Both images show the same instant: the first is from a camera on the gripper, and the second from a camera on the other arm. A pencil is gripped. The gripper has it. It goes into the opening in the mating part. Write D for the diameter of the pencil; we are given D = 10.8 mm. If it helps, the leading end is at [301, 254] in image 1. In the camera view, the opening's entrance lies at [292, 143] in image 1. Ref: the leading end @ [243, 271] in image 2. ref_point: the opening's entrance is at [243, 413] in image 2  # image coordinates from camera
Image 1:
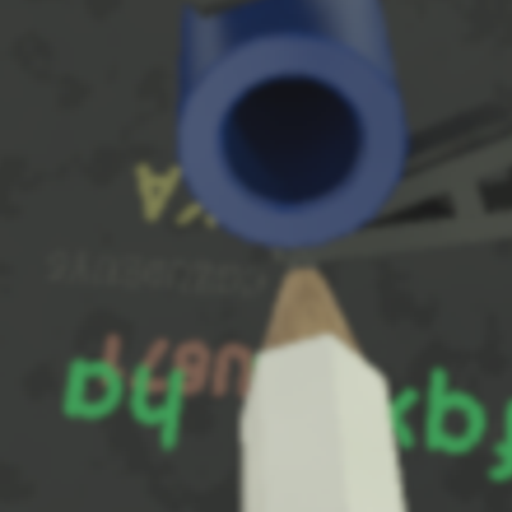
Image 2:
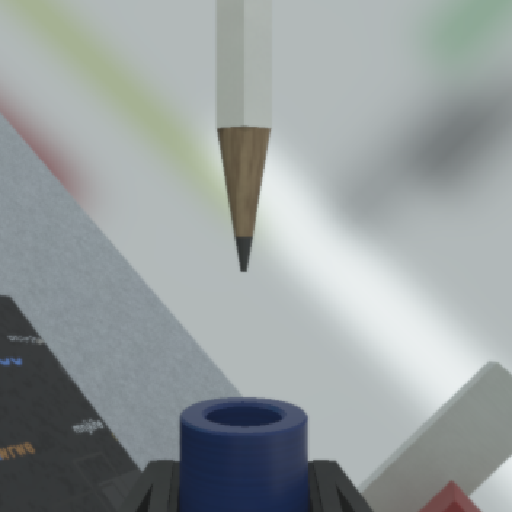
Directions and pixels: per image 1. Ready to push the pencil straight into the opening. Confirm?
Yes. It's lined up and straight, so guide it straight in.
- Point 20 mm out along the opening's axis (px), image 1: [299, 234]
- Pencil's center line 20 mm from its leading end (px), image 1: [310, 370]
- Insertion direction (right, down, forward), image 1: [-0.01, -0.26, 0.96]
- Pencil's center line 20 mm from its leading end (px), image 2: [243, 154]
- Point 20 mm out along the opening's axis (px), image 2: [243, 295]
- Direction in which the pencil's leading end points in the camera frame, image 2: [0.00, 1.00, -0.02]
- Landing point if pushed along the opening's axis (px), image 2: [243, 413]
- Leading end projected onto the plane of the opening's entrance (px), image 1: [292, 143]
